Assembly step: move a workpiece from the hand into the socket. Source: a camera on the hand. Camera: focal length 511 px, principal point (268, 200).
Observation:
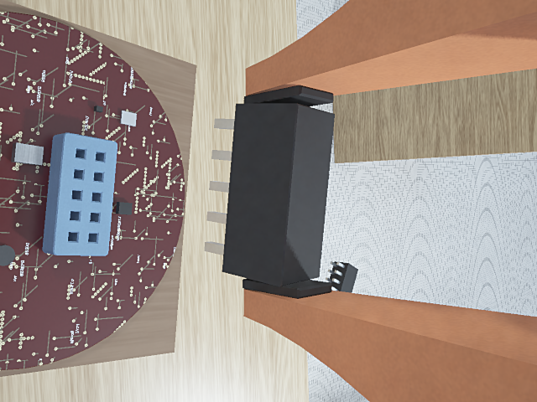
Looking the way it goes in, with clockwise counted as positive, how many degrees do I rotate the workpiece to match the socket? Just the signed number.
+5
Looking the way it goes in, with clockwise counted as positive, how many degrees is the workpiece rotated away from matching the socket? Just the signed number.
-5
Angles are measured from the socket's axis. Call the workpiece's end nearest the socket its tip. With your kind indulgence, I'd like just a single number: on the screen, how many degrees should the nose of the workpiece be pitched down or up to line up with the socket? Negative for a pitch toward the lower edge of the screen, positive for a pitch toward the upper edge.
-6°
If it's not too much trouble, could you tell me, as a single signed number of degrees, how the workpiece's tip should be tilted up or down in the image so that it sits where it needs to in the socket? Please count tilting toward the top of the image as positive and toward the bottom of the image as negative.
-6°
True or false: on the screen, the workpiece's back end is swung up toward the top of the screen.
False
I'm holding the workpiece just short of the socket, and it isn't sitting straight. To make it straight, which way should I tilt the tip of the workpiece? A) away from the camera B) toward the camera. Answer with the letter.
A
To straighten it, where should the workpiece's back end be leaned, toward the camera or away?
It should be leaned toward the camera.
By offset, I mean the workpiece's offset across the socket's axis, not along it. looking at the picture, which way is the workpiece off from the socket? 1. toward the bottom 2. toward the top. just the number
2
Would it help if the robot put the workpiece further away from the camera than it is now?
Yes
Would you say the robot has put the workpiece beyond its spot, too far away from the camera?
No
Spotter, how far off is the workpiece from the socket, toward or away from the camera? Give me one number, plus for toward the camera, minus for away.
+1.8 mm
